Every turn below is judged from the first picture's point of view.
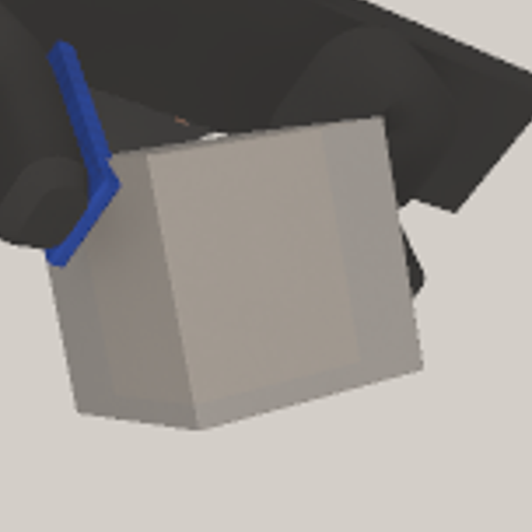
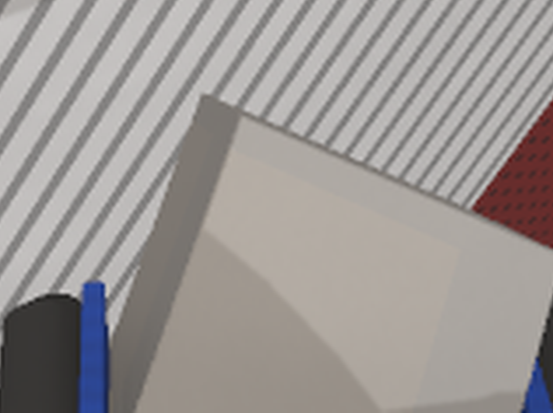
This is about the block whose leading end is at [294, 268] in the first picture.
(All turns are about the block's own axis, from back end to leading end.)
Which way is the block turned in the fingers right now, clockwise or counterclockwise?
Counterclockwise

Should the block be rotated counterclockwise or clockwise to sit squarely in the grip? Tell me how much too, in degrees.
24 degrees clockwise
